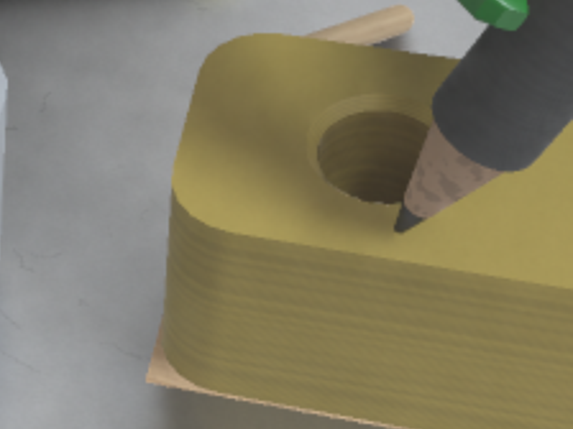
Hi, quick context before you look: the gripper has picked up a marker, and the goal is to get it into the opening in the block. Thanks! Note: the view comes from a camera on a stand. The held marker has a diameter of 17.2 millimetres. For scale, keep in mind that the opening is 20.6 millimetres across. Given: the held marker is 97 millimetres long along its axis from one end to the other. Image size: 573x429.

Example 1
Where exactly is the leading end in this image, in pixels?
[398, 229]
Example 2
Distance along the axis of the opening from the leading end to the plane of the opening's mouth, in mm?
2 mm
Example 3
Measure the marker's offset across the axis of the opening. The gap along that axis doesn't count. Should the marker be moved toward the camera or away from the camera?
away from the camera
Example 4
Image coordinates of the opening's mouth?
[384, 147]
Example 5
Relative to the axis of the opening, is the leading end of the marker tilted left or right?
left
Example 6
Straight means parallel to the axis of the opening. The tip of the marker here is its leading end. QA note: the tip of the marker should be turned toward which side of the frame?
Right
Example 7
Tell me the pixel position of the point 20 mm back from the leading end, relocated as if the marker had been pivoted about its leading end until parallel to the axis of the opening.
[415, 140]
